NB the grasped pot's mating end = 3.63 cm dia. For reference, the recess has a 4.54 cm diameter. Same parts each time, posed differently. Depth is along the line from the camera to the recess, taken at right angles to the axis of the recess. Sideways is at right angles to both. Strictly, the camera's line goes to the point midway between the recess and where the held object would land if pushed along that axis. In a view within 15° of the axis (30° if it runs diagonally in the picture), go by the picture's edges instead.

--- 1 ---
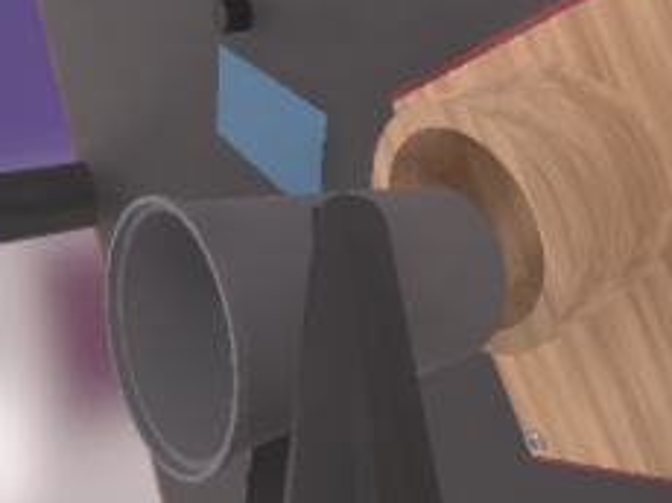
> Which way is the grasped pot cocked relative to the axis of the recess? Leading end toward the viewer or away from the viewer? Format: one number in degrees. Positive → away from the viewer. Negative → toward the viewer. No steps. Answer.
+11
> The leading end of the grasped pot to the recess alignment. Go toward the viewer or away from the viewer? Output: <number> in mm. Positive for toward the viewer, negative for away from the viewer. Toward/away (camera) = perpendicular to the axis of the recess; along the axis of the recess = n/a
+4.5
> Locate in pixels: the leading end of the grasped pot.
[437, 270]
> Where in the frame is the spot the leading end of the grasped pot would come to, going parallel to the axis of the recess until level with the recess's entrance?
[458, 259]
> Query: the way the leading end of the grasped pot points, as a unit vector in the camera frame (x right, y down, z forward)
[0.78, -0.07, 0.63]

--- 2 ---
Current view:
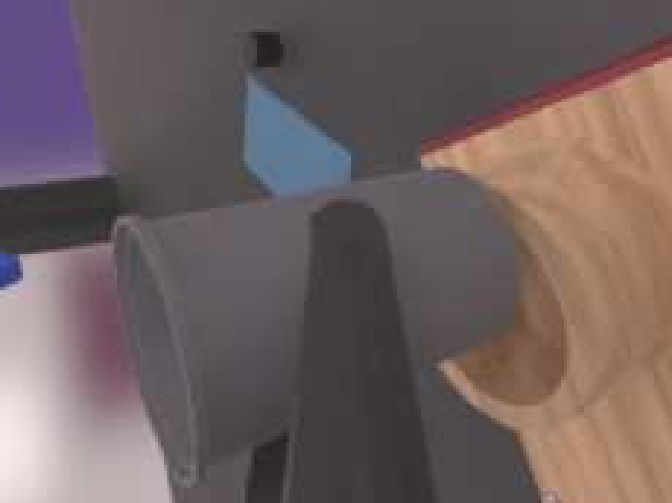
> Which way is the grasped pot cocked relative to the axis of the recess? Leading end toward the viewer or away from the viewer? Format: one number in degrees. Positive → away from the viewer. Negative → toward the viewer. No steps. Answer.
-2
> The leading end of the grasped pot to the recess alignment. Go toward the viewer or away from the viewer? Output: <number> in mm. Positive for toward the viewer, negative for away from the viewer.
-8.7
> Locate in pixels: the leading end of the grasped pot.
[457, 253]
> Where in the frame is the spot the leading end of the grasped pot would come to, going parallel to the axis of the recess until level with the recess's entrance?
[480, 244]
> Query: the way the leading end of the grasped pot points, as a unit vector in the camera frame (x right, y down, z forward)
[0.88, -0.19, 0.44]

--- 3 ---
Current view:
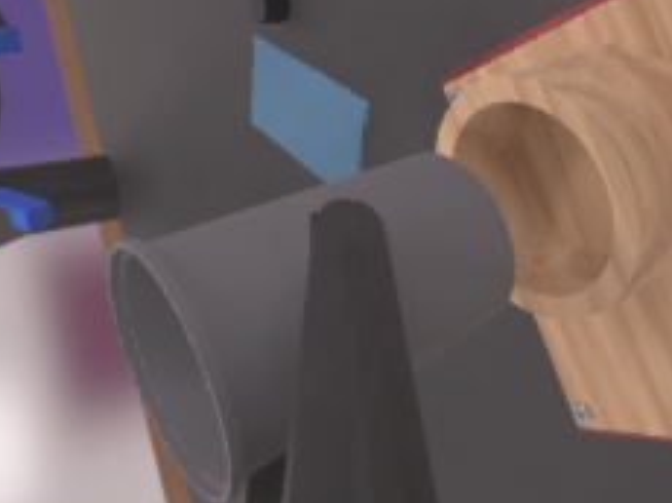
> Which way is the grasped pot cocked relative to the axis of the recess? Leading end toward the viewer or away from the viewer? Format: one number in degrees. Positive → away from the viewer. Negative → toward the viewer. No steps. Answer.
0
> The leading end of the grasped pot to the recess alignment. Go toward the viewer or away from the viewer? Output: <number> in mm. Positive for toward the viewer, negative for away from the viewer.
0.0
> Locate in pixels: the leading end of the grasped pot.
[447, 236]
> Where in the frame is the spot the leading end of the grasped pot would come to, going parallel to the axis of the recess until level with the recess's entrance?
[524, 200]
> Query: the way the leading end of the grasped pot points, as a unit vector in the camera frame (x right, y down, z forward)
[0.81, -0.29, 0.51]

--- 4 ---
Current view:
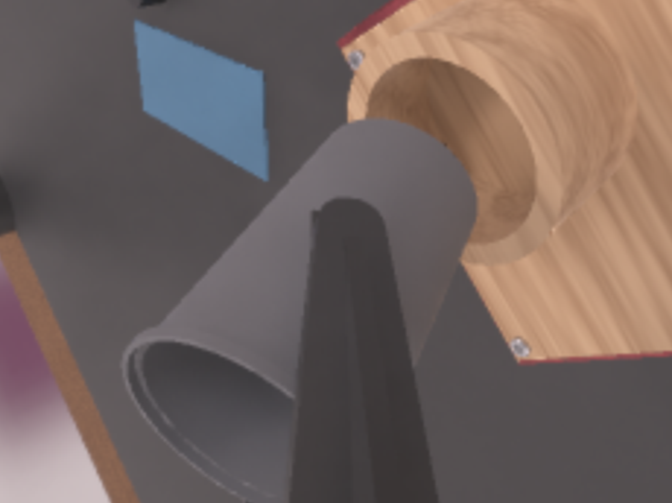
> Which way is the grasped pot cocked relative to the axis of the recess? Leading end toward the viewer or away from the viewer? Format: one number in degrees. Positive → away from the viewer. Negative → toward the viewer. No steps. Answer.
+6
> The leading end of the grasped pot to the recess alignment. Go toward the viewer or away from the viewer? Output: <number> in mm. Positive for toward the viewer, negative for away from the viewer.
+3.6
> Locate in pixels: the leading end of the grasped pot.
[395, 189]
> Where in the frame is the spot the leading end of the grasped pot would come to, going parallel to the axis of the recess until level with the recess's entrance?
[434, 161]
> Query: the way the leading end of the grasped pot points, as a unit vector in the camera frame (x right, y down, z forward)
[0.45, -0.58, 0.68]

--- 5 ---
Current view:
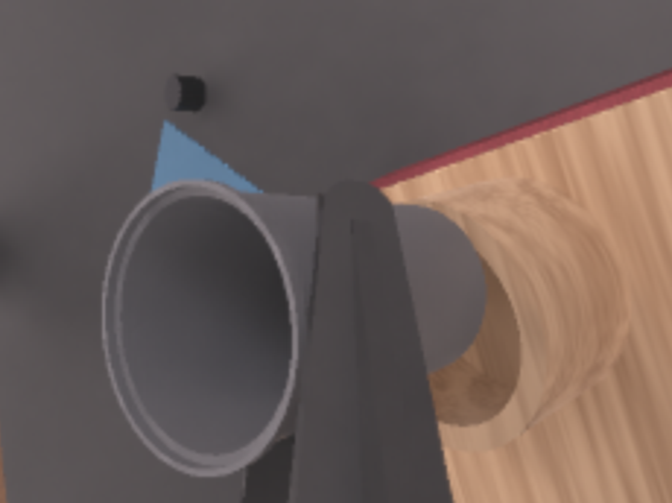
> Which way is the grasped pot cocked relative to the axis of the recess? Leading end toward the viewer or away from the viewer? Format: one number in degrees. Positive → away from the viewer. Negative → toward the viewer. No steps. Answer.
+13
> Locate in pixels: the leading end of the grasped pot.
[410, 287]
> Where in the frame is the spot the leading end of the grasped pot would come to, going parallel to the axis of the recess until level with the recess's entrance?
[424, 282]
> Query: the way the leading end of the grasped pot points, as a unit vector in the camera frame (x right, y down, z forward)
[0.62, 0.04, 0.78]

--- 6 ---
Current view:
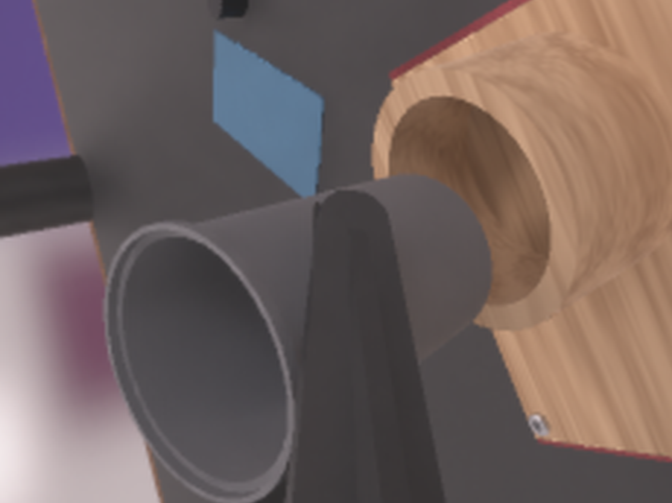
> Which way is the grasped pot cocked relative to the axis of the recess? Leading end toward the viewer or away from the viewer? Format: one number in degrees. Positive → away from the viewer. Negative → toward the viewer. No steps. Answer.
+18
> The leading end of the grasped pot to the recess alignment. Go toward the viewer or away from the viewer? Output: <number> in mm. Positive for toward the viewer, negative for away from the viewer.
+14.5
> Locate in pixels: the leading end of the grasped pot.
[416, 255]
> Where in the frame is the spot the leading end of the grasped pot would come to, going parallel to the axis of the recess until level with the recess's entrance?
[435, 246]
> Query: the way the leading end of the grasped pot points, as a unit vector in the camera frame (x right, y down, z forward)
[0.64, -0.17, 0.75]

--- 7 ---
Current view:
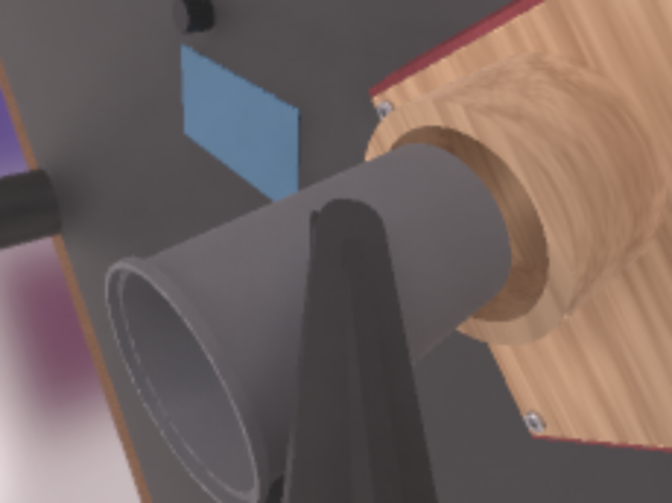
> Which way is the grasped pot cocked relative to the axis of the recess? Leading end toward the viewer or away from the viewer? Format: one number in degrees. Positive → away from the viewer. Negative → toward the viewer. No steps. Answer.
0
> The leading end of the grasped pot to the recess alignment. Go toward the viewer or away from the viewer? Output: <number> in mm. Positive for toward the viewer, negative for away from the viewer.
-1.8
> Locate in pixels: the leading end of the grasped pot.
[438, 224]
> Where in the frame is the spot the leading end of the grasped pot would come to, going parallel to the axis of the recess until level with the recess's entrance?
[455, 214]
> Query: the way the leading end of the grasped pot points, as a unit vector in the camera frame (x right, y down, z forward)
[0.75, -0.36, 0.55]

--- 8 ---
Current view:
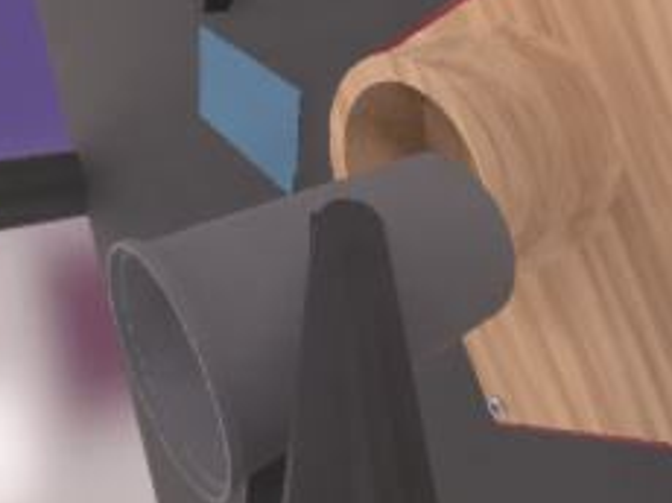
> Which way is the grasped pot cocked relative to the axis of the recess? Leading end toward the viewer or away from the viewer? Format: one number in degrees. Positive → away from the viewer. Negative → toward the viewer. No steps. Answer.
0
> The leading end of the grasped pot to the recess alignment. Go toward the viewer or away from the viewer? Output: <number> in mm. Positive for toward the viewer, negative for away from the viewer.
-5.4
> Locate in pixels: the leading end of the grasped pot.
[447, 236]
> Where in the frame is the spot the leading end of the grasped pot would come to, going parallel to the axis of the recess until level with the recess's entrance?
[448, 236]
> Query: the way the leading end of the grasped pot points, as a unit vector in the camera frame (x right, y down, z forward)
[0.81, -0.29, 0.51]
